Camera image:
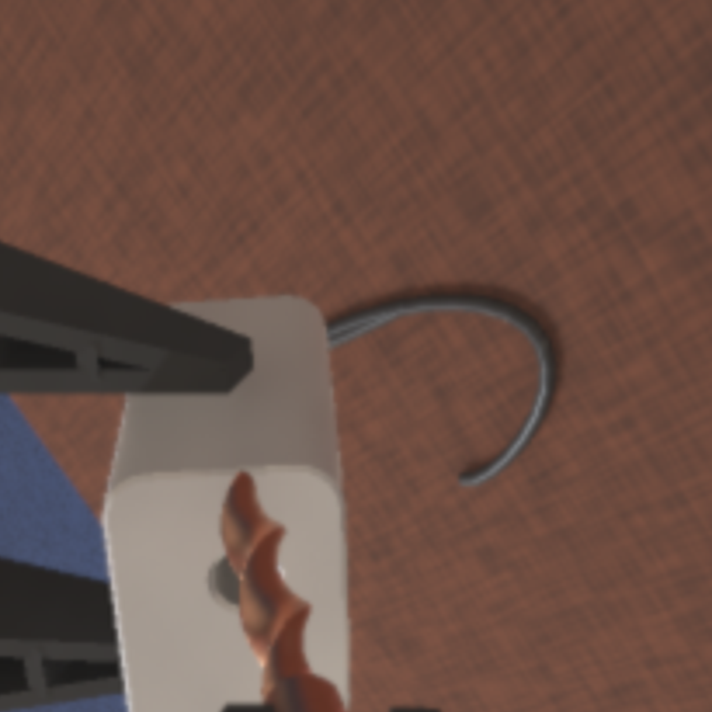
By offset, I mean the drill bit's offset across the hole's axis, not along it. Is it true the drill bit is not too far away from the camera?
Yes

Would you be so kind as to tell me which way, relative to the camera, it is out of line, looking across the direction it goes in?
Toward the camera

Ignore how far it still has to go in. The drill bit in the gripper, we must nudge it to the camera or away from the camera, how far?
Away from the camera, 11.3 mm.

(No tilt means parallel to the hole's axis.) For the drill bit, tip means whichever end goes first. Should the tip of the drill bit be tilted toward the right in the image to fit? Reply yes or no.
yes

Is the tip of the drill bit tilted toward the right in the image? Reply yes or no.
no

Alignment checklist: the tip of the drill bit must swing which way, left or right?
right
